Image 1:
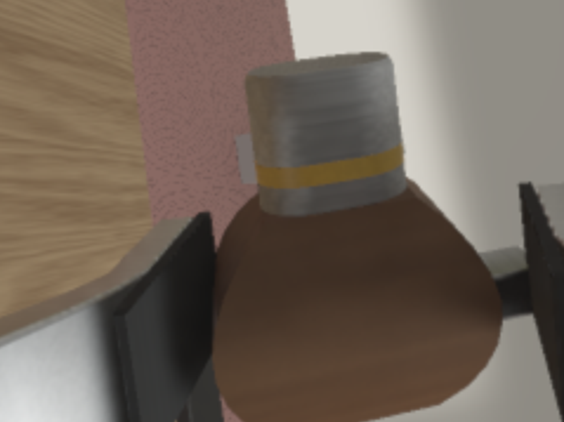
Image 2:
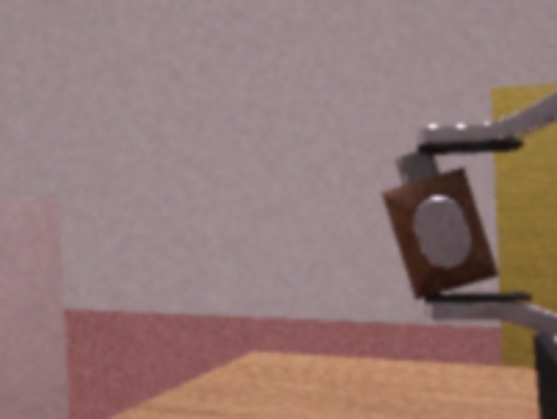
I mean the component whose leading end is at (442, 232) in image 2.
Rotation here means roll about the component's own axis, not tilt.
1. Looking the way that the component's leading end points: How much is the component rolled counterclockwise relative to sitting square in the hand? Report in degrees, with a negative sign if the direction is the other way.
-15
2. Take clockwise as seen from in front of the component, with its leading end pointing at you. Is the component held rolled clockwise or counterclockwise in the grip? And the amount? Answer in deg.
counterclockwise, 15°
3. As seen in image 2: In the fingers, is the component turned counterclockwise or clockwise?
counterclockwise
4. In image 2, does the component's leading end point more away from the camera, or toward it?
toward
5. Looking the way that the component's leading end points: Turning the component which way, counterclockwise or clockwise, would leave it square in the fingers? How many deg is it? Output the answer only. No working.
counterclockwise, 15°
